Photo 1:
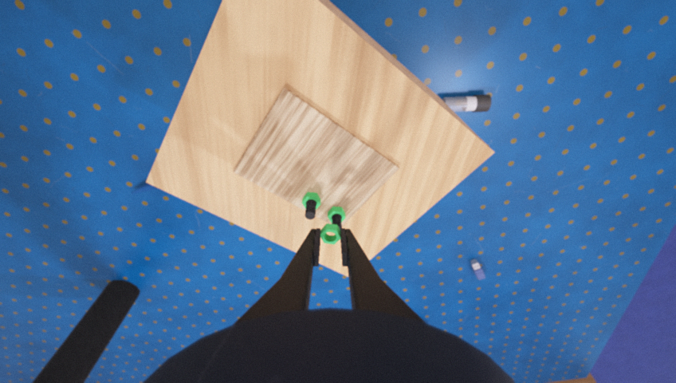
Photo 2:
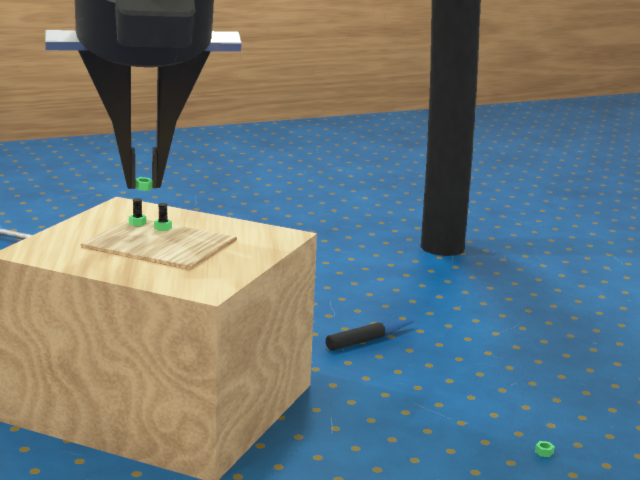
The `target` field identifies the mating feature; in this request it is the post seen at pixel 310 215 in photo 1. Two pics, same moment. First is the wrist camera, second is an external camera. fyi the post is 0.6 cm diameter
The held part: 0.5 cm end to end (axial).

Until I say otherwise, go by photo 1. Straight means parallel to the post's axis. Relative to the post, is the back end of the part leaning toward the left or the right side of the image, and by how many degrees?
Toward the left side, 6 degrees
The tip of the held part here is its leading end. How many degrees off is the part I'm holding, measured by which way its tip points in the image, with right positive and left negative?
6°
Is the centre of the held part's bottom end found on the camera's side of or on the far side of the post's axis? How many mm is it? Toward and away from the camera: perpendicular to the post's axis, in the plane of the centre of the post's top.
1.0 mm to the far side
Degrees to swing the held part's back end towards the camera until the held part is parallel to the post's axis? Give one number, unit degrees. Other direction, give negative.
-4
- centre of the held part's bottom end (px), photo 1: [331, 230]
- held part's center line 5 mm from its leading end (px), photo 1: [330, 236]
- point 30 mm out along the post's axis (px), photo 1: [306, 257]
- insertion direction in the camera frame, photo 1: [-0.02, -0.58, 0.82]
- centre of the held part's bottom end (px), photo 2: [143, 187]
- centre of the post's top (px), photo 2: [162, 204]
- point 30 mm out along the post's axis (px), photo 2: [162, 157]
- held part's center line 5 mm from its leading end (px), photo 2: [144, 180]
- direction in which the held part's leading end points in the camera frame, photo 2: [-0.16, 0.91, 0.38]
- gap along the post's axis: 10.2 mm
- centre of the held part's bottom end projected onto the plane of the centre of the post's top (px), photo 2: [143, 203]
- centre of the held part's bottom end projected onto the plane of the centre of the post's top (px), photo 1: [331, 218]
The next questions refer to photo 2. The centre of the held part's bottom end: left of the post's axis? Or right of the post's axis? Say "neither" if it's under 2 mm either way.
left
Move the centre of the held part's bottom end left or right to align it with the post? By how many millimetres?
11.8 mm right
